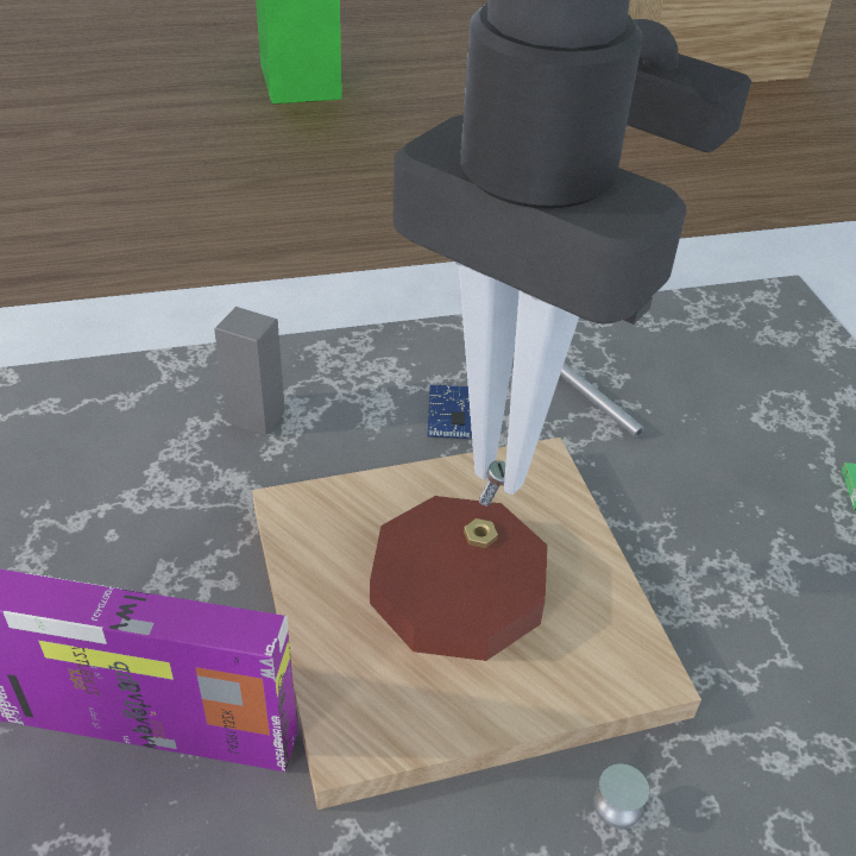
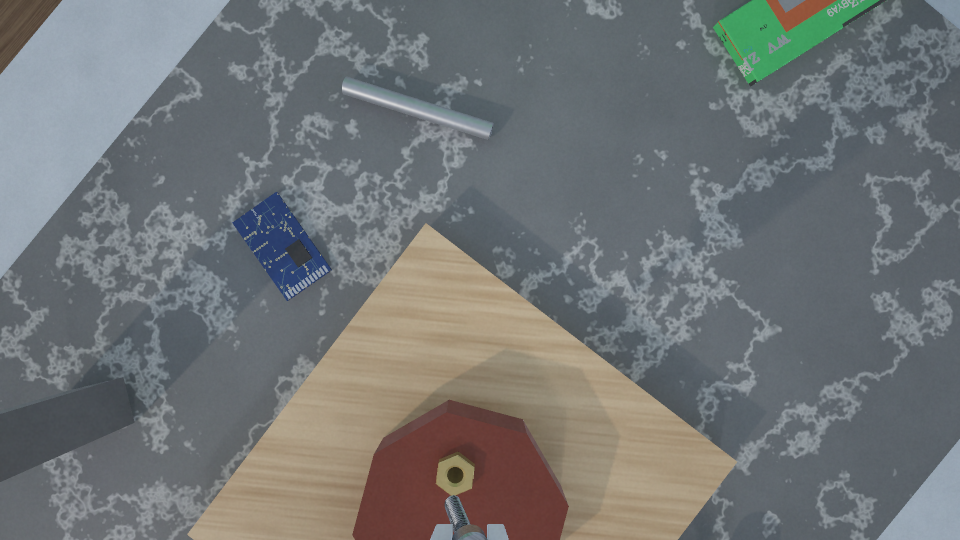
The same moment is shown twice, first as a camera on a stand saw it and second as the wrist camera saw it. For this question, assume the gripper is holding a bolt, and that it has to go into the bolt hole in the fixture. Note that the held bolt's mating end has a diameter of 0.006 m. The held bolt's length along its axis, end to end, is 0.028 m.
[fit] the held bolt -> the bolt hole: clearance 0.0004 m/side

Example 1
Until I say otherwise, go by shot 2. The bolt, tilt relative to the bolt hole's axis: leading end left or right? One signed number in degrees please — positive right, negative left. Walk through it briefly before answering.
Leading end at (452, 502)
20 mm back along its center line: (465, 536)
If it were straight, that would be at (448, 535)
The difference has a component of 17.2 px right
At about 3.18 px/mm, that's 17.2 / 3.18 = 5.4 mm
Its tail end leans asin(5.4 / 20) = 16° that way, so its leading end points left
So: -16

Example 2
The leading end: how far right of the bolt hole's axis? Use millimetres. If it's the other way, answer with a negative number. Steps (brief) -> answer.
Leading end at (452, 502), bolt hole at (455, 476)
Gap along the axis ≈ 21.6 mm
Pushed straight in, it lands at (455, 476)
Its miss has a component of 0.3 px right
Scale that way ≈ 2.48 px/mm
Offset = 0.3 / 2.48 = 0.1 mm
So: +0.1
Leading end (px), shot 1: (484, 500)
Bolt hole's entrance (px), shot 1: (481, 530)
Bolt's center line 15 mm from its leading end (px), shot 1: (493, 484)
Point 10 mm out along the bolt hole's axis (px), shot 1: (482, 516)
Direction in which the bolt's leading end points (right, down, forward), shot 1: [-0.23, 0.56, 0.80]
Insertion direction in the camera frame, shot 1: [-0.04, 0.73, 0.68]
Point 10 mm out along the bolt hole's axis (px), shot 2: (453, 487)
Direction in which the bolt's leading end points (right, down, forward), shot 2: [-0.27, -0.04, 0.96]
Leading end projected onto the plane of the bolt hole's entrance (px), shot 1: (481, 530)
